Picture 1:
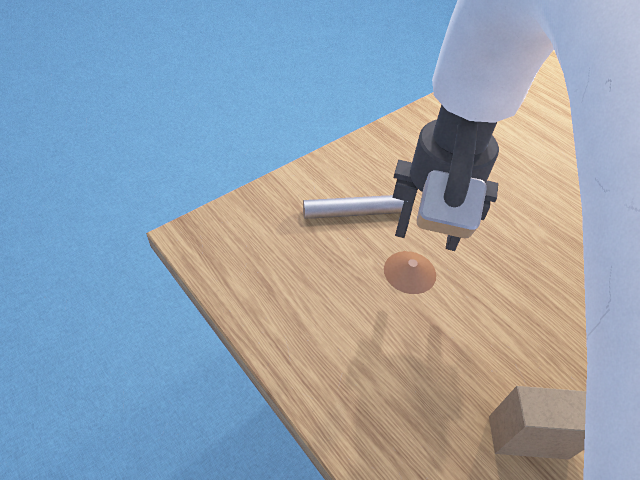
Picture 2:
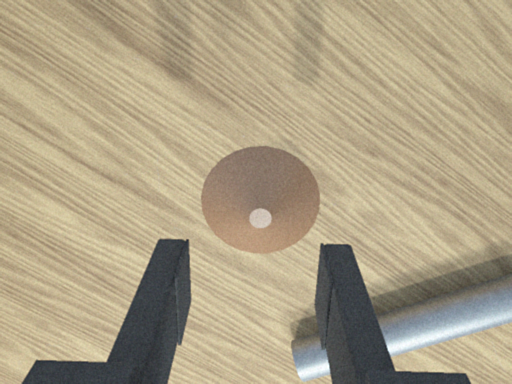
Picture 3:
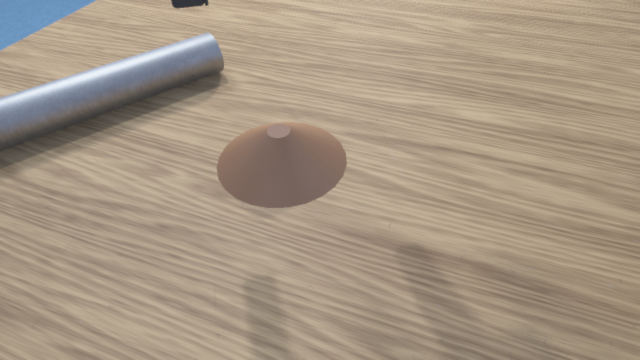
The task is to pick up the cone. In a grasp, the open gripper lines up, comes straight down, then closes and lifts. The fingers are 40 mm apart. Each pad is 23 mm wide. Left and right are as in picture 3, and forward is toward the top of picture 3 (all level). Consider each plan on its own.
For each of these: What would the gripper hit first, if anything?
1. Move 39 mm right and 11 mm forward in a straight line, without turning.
Nothing
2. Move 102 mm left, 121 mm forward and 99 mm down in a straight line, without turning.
The solid steel rod
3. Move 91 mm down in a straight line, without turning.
The cone
